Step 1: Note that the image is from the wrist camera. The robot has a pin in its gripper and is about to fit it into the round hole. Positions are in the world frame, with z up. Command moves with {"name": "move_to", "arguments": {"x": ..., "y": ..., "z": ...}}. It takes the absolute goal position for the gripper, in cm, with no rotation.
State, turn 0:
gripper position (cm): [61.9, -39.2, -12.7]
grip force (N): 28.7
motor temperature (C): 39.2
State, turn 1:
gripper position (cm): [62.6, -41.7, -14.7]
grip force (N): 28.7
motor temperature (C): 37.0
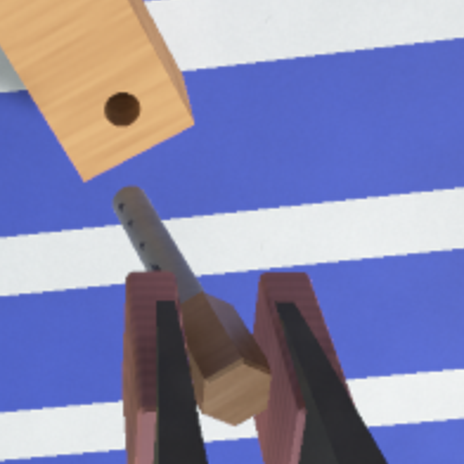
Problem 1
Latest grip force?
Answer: 28.7 N
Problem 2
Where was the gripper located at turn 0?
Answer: [61.9, -39.2, -12.7]
